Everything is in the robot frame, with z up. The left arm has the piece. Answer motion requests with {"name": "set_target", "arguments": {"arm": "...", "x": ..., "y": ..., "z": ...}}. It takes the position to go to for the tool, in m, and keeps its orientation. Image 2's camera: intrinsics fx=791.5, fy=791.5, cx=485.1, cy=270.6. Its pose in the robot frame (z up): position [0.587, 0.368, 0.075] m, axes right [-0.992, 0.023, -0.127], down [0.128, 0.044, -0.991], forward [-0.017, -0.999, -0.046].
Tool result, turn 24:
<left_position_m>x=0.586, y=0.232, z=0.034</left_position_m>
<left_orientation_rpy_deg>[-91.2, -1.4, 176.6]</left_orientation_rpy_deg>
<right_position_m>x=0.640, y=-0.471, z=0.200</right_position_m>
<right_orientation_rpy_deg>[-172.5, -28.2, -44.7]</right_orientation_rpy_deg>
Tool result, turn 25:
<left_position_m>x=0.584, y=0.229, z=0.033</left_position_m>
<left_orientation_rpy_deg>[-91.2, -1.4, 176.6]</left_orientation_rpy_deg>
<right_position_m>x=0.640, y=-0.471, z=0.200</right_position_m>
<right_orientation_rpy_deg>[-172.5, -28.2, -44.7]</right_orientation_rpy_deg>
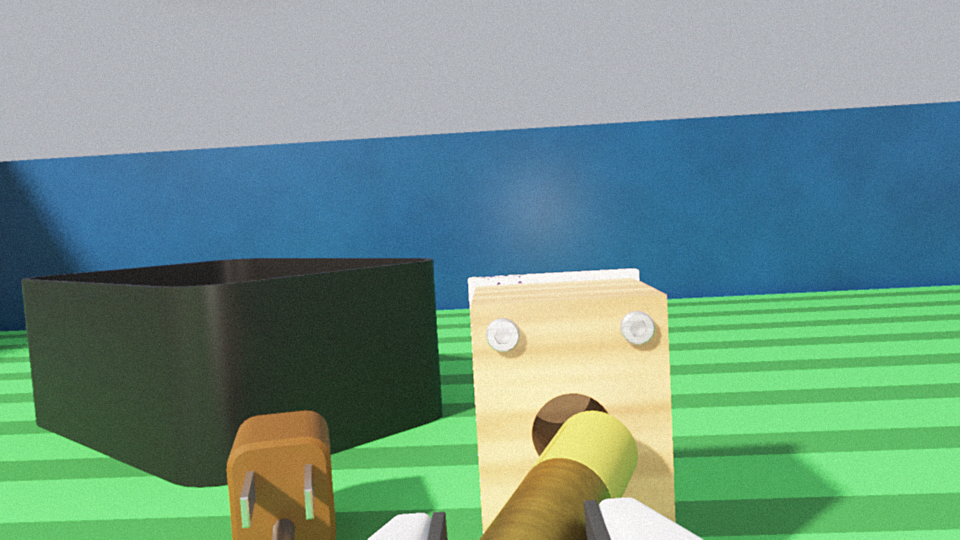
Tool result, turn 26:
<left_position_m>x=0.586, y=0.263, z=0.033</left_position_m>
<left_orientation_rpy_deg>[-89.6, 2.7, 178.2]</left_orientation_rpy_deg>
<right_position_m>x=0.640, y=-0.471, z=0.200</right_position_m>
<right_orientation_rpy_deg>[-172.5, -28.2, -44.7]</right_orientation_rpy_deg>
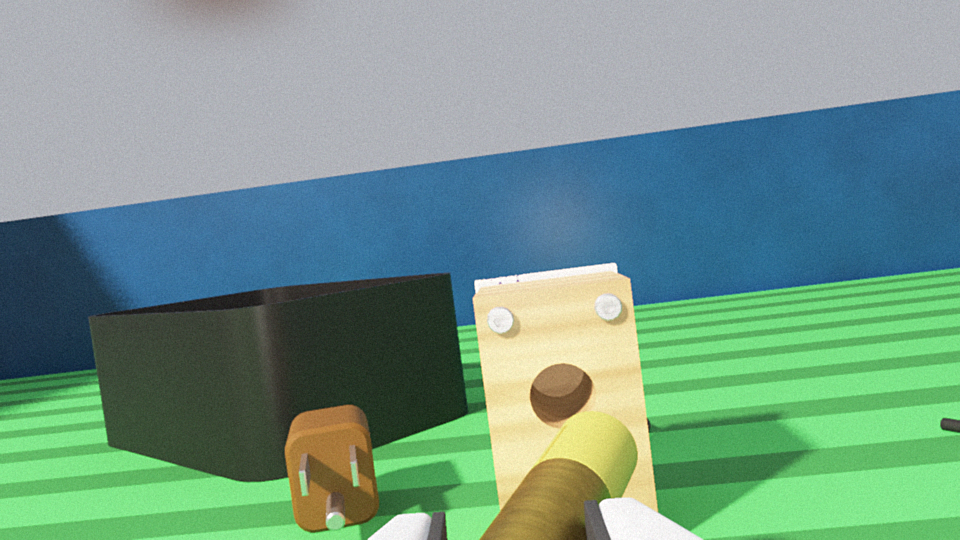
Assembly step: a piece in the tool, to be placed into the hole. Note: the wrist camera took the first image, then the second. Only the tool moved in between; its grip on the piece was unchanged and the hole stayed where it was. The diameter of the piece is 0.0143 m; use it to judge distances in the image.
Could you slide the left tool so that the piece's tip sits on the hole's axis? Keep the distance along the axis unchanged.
{"name": "set_target", "arguments": {"arm": "left", "x": 0.590, "y": 0.263, "z": 0.035}}
